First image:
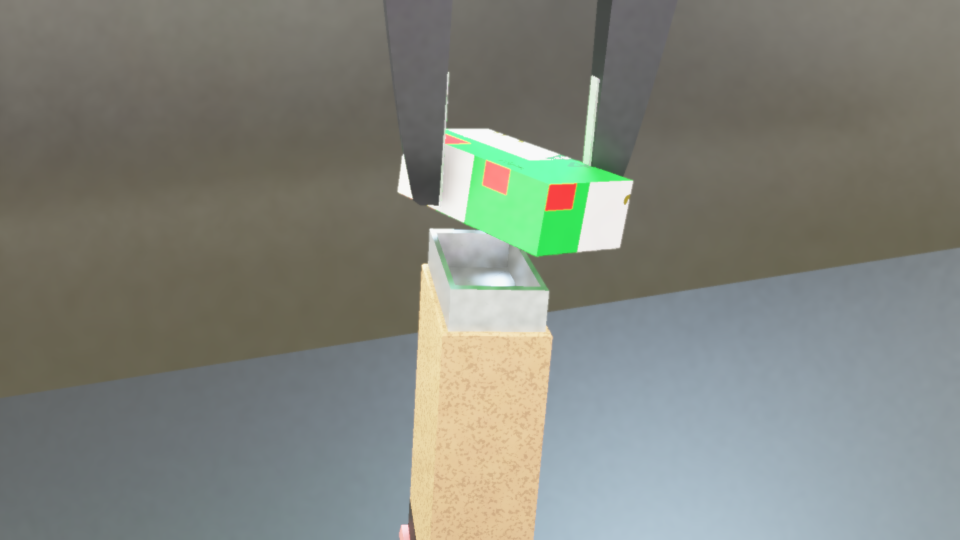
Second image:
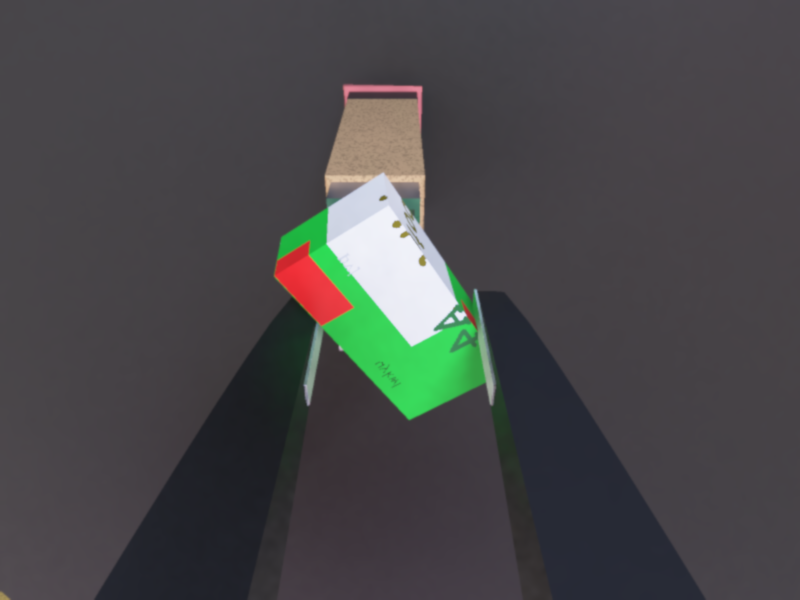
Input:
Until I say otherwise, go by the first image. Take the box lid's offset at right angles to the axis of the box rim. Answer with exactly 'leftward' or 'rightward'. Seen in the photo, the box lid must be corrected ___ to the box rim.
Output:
leftward
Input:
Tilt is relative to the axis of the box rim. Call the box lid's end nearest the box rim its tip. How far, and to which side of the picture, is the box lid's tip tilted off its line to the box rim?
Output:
5° to the left
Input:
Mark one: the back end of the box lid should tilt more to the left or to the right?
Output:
left
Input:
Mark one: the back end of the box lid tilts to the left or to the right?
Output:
right
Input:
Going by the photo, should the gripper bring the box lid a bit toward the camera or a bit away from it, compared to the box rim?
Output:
A bit toward the camera, 5.9 mm.
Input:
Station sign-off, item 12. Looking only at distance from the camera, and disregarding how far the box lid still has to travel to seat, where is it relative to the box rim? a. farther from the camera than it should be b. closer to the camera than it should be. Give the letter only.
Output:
a
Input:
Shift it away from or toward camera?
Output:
Toward
